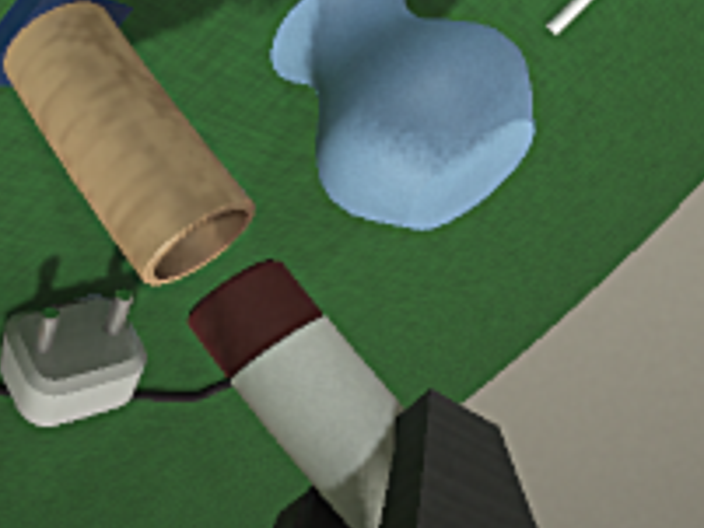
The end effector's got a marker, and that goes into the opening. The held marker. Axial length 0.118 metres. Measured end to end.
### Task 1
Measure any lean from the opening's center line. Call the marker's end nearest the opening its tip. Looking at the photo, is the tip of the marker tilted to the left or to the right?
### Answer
To the right.
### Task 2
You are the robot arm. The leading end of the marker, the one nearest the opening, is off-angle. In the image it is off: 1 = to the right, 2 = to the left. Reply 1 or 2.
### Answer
1
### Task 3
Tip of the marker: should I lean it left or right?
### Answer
Left.
